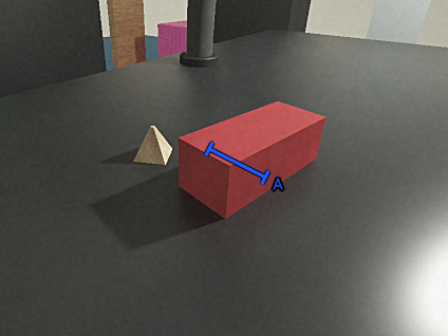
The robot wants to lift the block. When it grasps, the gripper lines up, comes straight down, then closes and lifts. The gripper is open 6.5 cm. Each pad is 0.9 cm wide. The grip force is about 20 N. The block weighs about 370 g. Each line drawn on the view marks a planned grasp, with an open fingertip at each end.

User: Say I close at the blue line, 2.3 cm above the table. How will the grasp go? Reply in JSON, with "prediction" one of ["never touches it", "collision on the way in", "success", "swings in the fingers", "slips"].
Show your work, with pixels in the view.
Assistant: Open fingertips: [209, 148] and [265, 177]
Way in: clear.
The fingers overlap it by 2.6 cm from their tips.
Width at the pads: 5.7 cm
Once gripped, the pads press on it head-on.
Weight: about 370 g
Center of mass: [256, 149], 3.1 cm horizontally from the middle of where it's gripped
The pads can hold that.
Answer: {"prediction": "success"}
